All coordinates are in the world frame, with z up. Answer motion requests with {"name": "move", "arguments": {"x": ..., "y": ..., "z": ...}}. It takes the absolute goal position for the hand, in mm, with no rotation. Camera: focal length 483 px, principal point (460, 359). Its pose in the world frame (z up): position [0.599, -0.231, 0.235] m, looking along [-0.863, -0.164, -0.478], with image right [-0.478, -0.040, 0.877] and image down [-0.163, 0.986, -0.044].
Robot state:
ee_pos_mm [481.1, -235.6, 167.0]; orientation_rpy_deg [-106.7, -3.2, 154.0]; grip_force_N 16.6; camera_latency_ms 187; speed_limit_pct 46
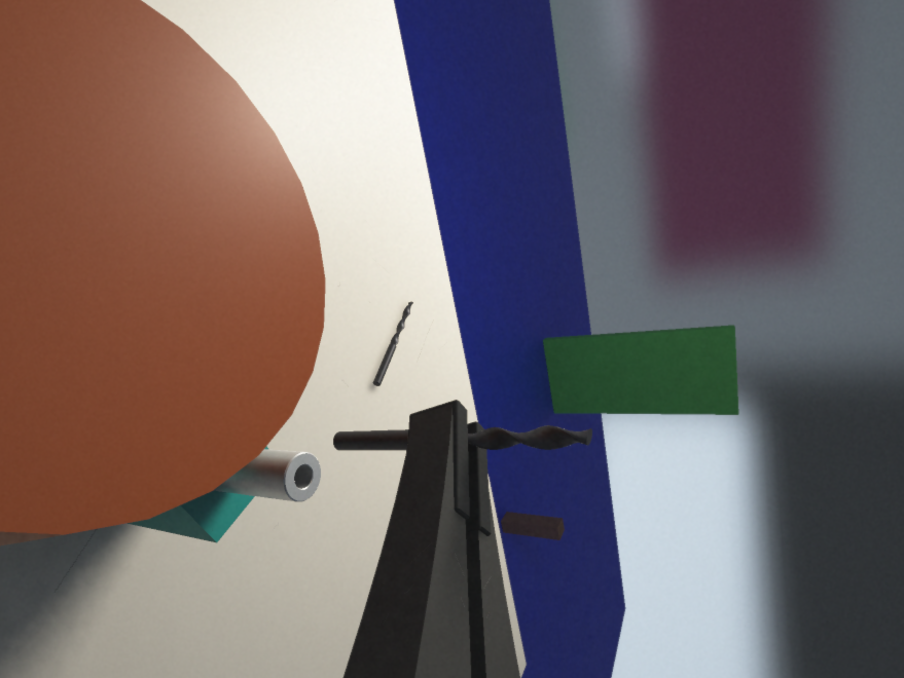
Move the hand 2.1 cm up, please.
{"name": "move", "arguments": {"x": 481.1, "y": -235.6, "z": 188.0}}
